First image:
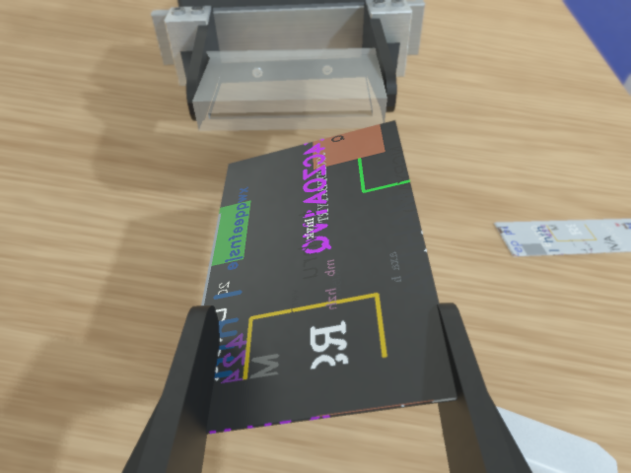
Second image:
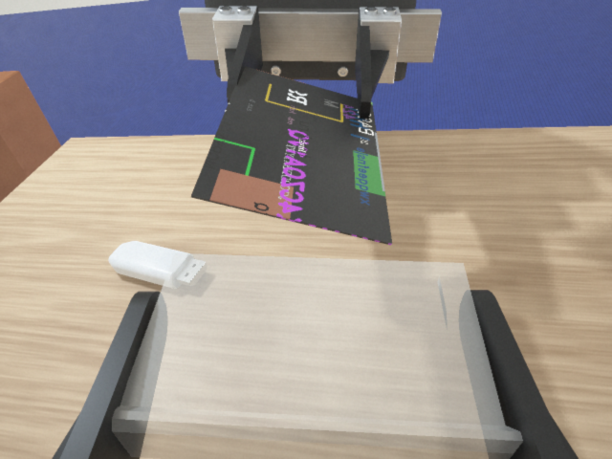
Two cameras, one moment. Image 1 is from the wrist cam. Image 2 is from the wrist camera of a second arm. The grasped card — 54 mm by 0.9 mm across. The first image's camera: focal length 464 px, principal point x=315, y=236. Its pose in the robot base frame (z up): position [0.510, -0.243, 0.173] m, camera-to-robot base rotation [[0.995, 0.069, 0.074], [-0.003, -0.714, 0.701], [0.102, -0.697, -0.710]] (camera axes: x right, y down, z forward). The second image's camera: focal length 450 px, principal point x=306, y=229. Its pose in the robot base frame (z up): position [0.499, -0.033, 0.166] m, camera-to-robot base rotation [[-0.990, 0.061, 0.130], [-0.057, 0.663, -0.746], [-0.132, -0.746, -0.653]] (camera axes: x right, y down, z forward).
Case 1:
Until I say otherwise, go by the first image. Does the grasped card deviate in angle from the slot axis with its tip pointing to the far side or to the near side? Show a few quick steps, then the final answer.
If it were straight, the grasped card would be seen about 32° from end-on
It's seen about 35° from end-on
Its rear end leans 35 - 32 = 3° to the far side, so its tip points to the near side
Final answer: near side

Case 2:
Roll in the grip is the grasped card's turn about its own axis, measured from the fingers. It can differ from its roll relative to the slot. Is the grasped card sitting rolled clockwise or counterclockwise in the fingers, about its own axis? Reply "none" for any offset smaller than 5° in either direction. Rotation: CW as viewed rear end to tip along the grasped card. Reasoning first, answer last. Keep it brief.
Across its tip, its midline runs from x=233, y=163 to x=391, y=121
Square in the fingers, that would run from x=226, y=145 to x=392, y=141
So it's rolled about 16° counterclockwise
Final answer: counterclockwise

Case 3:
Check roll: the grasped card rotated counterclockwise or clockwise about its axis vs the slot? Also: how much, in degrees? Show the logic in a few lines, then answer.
Across its tip, its midline runs from x=233, y=163 to x=391, y=121
Matched to the slot, that would run from x=226, y=145 to x=392, y=141
So it's rolled about 16° counterclockwise
Final answer: counterclockwise, 16°
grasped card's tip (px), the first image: x=309, y=143
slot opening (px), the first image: x=290, y=114
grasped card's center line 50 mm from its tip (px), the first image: x=309, y=267
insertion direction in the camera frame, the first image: [0.00, -0.69, 0.73]
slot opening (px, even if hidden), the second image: x=316, y=274
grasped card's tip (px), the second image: x=294, y=221
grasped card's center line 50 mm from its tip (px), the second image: x=304, y=128
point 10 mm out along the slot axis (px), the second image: x=318, y=243
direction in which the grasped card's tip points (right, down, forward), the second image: [-0.05, 0.65, -0.76]
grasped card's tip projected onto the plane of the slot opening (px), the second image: x=288, y=273
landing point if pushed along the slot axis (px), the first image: x=309, y=114
